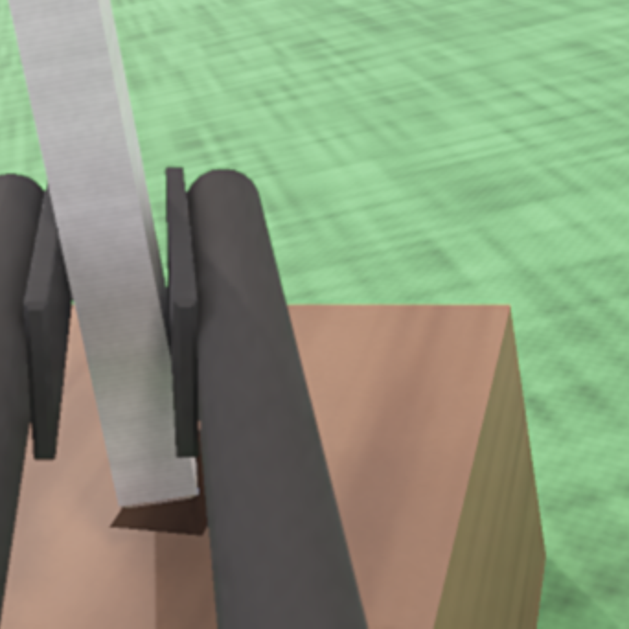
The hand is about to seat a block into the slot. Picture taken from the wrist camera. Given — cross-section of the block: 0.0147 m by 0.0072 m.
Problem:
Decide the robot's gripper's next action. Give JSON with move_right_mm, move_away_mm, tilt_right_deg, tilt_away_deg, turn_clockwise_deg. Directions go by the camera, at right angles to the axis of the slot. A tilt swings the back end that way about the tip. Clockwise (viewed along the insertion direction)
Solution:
{"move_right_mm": 2.4, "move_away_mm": 4.3, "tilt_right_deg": -1, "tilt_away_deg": -1, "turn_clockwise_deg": 23}
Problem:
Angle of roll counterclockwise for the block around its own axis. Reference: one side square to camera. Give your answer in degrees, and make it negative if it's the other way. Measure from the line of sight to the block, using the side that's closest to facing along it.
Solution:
-6.0
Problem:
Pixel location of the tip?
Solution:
(159, 463)
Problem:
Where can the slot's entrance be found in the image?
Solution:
(186, 477)
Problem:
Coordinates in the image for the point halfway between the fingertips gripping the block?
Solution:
(118, 232)
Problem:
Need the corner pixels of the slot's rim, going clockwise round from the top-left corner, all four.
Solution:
(173, 427), (257, 432), (202, 536), (109, 527)
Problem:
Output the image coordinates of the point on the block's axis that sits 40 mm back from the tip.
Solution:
(76, 66)
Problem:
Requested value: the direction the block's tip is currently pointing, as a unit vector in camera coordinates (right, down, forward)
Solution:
[0.19, 0.96, 0.22]
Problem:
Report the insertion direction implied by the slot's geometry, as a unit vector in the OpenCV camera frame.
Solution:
[0.21, 0.95, 0.23]
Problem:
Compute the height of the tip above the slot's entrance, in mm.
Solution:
4.9 mm
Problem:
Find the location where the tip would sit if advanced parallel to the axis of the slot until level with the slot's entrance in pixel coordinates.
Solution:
(169, 507)
